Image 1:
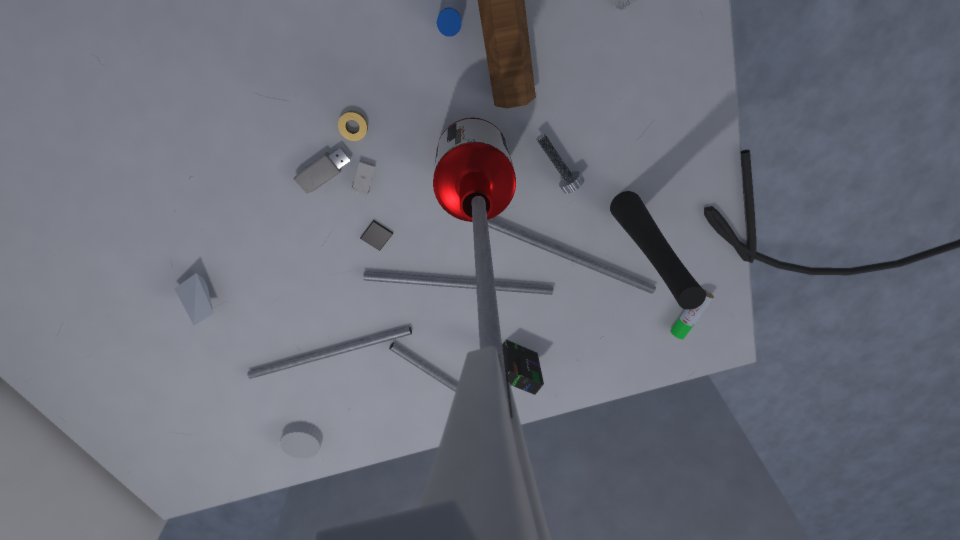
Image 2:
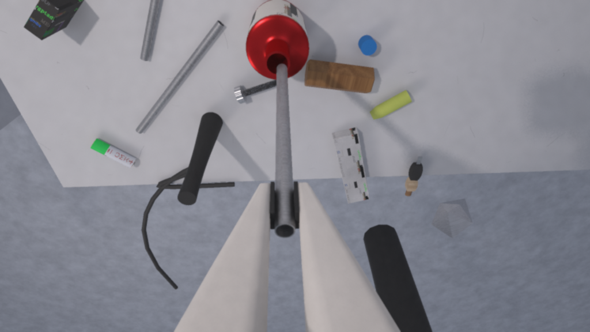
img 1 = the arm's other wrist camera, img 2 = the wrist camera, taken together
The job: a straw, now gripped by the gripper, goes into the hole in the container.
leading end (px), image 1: [478, 202]
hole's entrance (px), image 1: [476, 205]
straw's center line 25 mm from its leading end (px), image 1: [479, 220]
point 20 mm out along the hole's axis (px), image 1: [477, 219]
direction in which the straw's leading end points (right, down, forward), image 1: [-0.04, -0.51, 0.86]
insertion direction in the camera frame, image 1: [-0.04, -0.51, 0.86]
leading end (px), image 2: [281, 68]
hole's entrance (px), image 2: [277, 63]
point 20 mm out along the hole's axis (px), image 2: [277, 73]
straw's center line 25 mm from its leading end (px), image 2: [282, 81]
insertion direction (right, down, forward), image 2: [-0.04, -0.61, 0.79]
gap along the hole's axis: 4 mm
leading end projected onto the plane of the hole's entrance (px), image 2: [281, 66]
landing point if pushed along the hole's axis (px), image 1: [478, 199]
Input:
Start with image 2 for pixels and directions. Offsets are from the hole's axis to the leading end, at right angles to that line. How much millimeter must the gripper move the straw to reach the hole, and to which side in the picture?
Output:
4 mm to the left
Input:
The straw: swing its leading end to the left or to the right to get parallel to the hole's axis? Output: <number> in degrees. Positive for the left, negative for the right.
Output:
0
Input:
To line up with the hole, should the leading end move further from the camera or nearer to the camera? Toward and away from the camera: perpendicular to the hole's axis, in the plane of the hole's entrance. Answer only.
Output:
nearer
